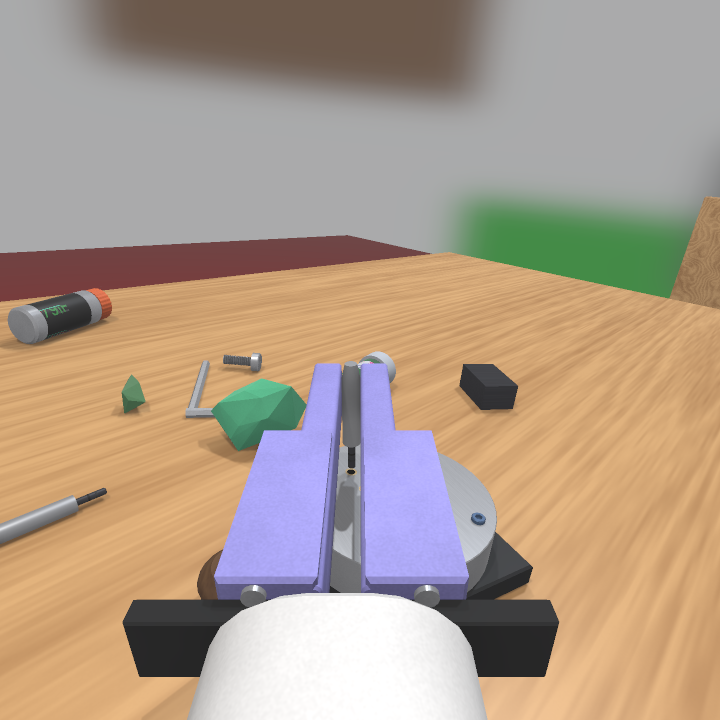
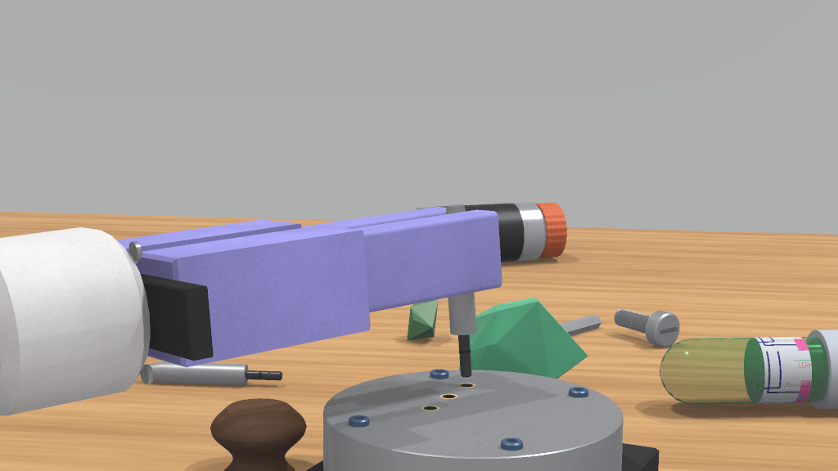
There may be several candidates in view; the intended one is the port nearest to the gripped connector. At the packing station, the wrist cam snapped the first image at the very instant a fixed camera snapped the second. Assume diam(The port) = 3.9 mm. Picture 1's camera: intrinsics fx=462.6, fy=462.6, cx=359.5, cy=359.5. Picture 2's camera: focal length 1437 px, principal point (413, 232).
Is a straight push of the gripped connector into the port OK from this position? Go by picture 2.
No. Tilt the gripped connector's upper end 4° right and 3° to the near side, pivoting on its bottom. Then guide it straight in.
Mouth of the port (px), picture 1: (351, 471)
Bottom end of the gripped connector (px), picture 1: (351, 467)
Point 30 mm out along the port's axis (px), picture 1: (356, 416)
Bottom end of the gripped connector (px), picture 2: (466, 376)
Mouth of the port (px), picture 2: (466, 385)
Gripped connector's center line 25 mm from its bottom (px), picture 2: (461, 297)
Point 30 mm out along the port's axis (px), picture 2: (467, 291)
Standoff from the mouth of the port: 3 mm
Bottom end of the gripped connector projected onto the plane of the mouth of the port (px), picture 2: (466, 385)
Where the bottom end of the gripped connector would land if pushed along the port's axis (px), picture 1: (351, 472)
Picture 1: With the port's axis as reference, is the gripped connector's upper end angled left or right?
Left
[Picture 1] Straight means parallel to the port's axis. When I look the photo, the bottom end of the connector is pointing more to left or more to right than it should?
right
